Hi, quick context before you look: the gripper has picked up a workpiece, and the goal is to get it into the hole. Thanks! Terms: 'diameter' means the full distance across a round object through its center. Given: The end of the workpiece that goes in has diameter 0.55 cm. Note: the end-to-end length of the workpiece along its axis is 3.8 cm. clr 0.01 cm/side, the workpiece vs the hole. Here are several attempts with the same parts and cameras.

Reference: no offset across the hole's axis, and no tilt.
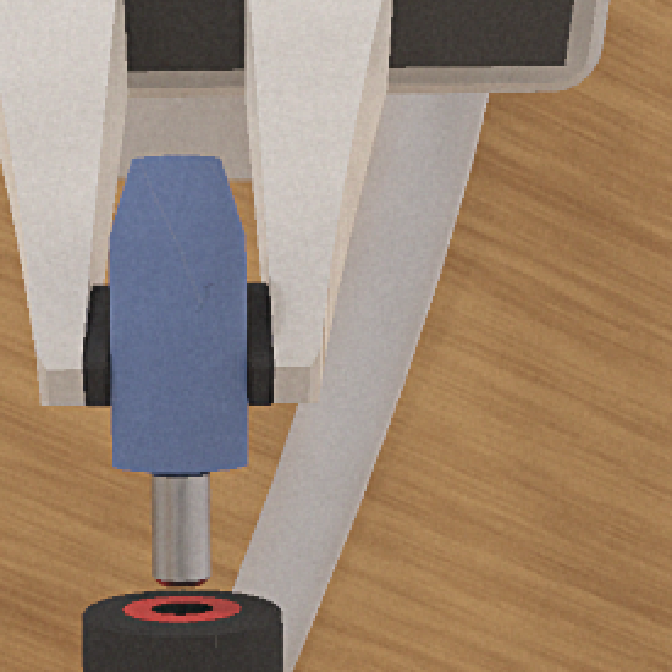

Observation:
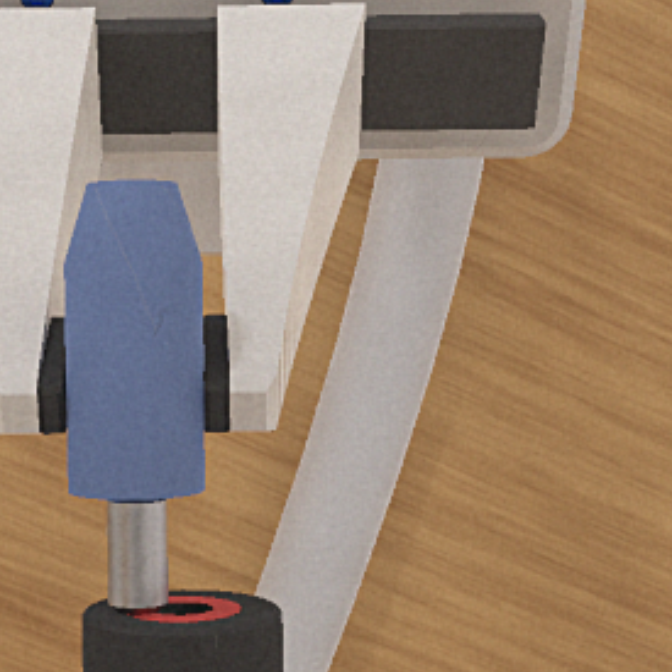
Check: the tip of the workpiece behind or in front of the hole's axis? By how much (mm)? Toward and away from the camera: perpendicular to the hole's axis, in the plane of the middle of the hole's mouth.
in front, 1.1 mm
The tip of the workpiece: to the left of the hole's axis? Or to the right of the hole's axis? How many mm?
left, 4.0 mm
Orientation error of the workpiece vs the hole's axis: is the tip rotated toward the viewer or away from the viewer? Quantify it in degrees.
0°

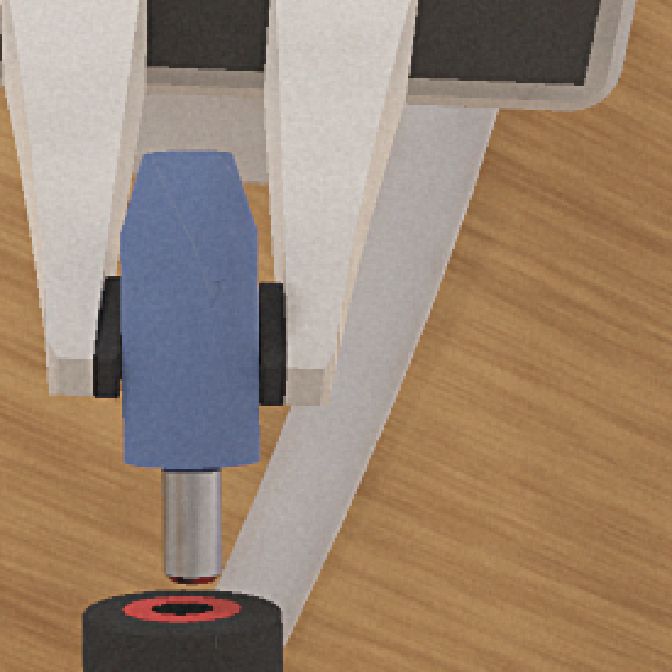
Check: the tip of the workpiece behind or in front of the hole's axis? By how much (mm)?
in front, 0.5 mm
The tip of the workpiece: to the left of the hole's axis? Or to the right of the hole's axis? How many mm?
right, 1.0 mm
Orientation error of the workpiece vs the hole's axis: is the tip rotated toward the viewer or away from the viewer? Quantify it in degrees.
0°

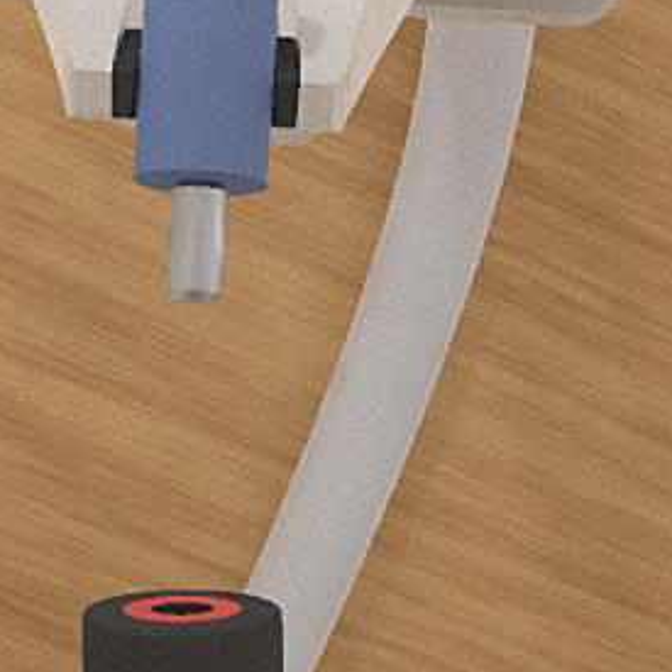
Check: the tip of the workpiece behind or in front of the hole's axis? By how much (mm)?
behind, 2.0 mm
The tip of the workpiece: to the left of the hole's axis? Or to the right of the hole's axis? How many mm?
right, 1.3 mm
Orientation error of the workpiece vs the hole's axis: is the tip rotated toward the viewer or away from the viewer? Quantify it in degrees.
toward, 6°

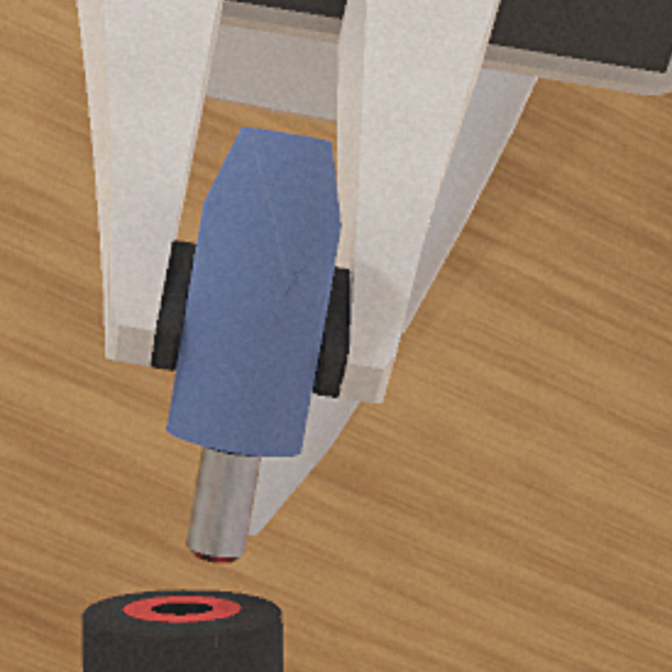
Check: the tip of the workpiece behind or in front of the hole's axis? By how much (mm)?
in front, 0.2 mm
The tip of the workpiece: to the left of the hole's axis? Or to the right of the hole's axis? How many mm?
right, 2.9 mm
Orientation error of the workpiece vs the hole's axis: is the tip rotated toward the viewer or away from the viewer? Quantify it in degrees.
away, 5°

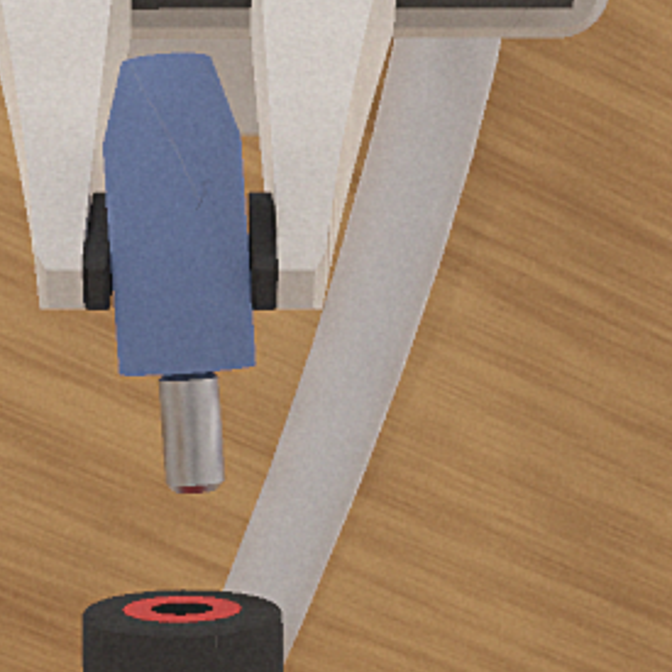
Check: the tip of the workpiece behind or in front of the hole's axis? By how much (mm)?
in front, 0.7 mm
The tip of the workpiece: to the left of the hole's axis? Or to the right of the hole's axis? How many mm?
right, 1.4 mm
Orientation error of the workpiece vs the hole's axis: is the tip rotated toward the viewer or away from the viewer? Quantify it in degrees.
0°

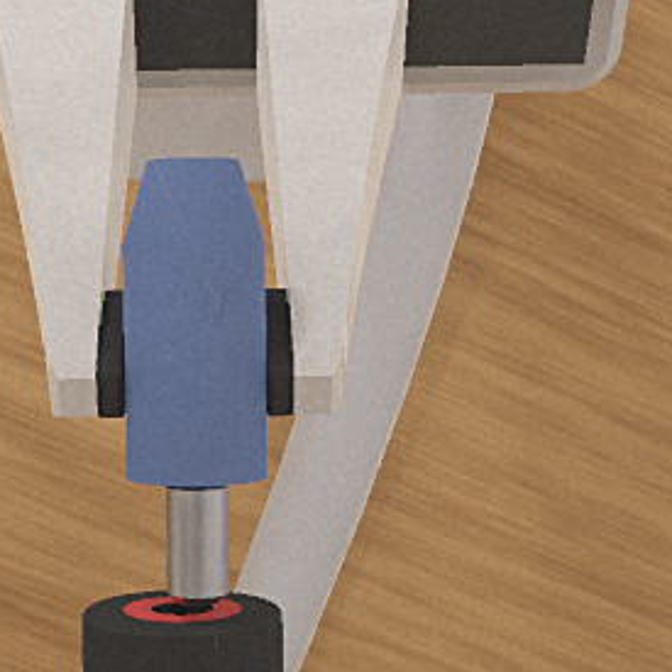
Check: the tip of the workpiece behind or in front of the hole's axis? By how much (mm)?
in front, 4.7 mm
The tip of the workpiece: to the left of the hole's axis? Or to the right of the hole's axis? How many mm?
right, 1.5 mm
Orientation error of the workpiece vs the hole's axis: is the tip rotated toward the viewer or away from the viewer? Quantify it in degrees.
0°
